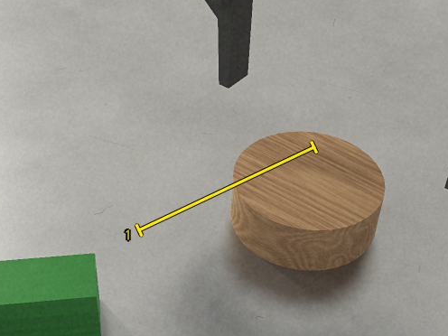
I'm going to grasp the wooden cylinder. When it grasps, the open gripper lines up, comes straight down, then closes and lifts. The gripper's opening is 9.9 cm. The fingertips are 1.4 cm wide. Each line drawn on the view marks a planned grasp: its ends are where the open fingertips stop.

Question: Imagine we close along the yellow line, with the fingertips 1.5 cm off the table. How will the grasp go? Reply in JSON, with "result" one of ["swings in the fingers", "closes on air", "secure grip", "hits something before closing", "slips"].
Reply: {"result": "hits something before closing"}
